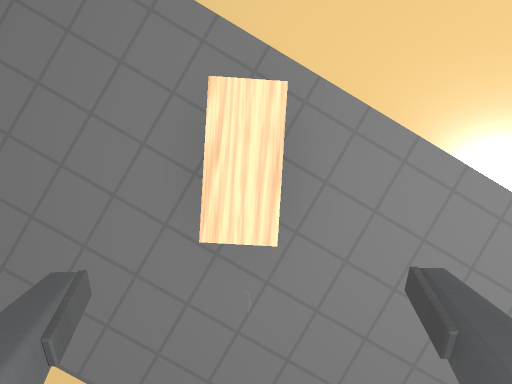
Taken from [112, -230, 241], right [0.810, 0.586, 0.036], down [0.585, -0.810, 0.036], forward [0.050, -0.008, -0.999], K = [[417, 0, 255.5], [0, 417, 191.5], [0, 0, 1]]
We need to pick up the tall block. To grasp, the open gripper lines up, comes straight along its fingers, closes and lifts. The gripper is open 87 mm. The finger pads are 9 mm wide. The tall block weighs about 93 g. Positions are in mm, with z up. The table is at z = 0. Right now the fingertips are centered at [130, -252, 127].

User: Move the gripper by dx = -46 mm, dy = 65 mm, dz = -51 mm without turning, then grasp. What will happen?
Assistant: The fingers miss it, and close on air.

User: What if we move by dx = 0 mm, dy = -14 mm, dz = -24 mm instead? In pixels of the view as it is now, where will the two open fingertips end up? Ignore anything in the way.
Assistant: [91, 298] and [353, 294]
